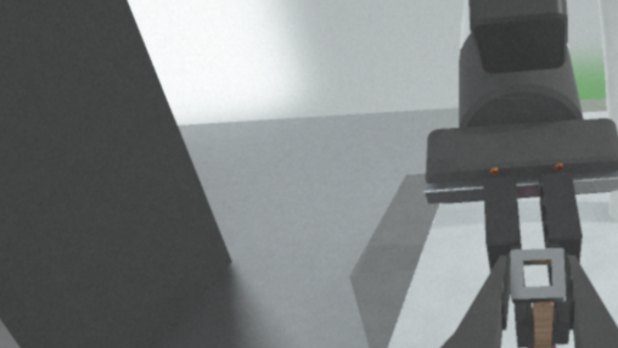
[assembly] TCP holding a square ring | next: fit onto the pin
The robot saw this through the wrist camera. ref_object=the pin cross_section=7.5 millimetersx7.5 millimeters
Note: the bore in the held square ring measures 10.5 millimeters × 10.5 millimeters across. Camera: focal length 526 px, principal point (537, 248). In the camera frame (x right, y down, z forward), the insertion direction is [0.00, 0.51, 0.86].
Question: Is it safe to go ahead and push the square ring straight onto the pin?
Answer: No. Swing the square ring's rear end 3° to the right and 3° away from the viewer, pivoting on its leading end. Twist it 4° anticlockwise, as seen from its rear end. Move the square ring 2 mm to the right. Then guide it straight on.

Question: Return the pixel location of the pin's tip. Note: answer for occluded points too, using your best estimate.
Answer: (543, 296)

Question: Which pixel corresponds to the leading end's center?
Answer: (538, 278)

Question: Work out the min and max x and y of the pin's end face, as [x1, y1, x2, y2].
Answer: [536, 290, 549, 302]

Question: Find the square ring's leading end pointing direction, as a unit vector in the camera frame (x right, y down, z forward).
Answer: [0.05, 0.47, 0.88]

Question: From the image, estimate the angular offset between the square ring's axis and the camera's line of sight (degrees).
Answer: 25

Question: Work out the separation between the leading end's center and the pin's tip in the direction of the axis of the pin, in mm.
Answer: 13

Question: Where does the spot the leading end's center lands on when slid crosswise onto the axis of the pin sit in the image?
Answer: (543, 280)

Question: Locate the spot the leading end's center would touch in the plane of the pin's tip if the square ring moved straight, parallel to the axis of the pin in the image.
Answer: (538, 293)

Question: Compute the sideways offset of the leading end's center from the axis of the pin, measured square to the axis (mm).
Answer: 2
